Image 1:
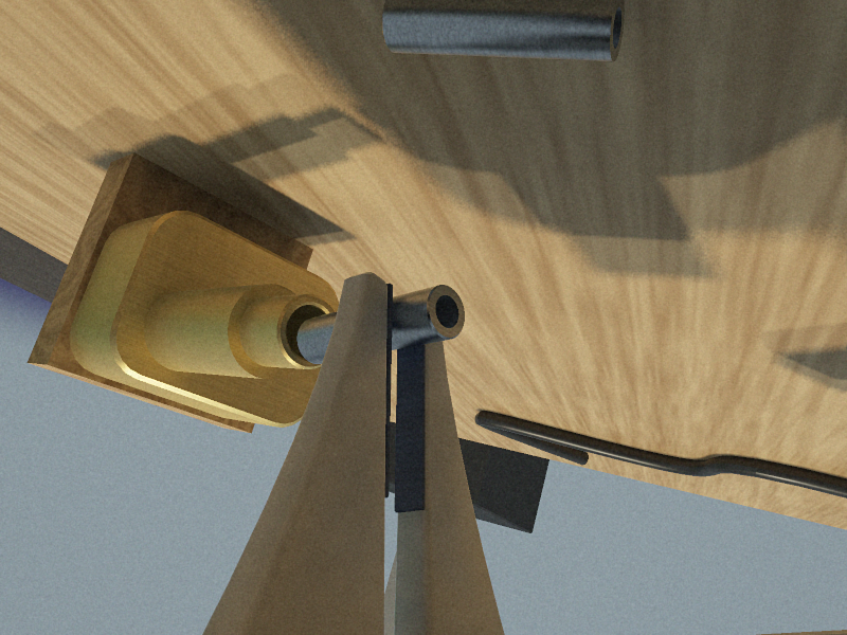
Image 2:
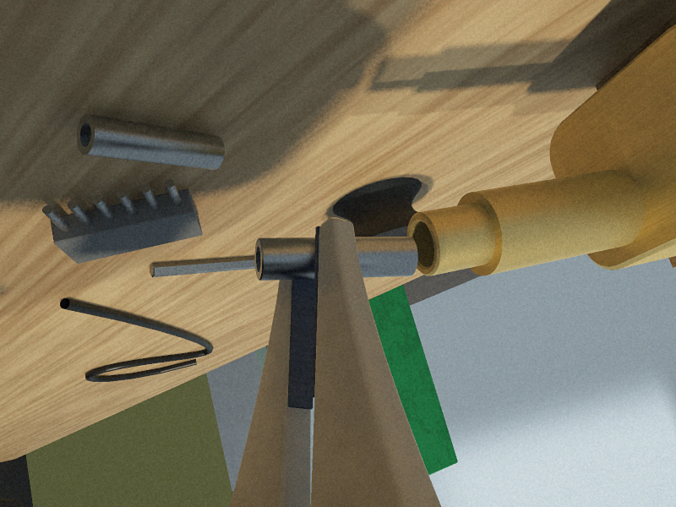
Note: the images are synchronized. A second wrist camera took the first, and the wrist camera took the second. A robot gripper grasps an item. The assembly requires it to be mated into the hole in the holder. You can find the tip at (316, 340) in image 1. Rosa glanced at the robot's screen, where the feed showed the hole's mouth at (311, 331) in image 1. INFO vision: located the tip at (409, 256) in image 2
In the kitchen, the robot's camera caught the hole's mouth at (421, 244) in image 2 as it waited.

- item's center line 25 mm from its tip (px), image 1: (438, 313)
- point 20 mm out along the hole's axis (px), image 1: (396, 331)
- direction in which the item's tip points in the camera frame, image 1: [-0.71, 0.15, 0.69]
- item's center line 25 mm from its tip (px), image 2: (267, 259)
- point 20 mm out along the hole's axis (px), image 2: (314, 264)
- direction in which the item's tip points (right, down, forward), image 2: [0.95, -0.02, 0.31]
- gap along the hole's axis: 2.7 mm
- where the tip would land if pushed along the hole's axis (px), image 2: (423, 253)
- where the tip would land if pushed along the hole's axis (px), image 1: (306, 340)
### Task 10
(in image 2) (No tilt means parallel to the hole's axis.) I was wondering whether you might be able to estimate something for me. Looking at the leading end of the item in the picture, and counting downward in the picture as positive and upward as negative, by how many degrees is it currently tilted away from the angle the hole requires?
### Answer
+9°
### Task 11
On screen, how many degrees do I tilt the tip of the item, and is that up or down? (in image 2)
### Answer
9°, up
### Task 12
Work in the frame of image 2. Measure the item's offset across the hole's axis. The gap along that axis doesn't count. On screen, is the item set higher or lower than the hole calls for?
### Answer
lower
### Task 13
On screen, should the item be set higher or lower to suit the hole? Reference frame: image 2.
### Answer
higher
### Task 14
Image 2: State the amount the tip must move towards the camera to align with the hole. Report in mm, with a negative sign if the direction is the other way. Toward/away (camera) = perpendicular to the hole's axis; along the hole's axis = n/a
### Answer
-0.1
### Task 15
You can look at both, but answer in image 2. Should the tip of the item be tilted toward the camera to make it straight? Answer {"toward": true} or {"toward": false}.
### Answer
{"toward": false}
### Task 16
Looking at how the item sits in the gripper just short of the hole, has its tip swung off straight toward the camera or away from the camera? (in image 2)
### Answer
Its tip has swung 2° toward the camera.
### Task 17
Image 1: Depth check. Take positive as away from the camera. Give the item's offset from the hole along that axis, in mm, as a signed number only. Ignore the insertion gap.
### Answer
-0.9
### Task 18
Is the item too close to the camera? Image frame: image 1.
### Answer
Yes.
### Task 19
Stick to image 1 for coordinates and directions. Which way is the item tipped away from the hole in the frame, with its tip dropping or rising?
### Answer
dropping
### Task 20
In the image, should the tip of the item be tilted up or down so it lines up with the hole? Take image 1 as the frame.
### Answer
up
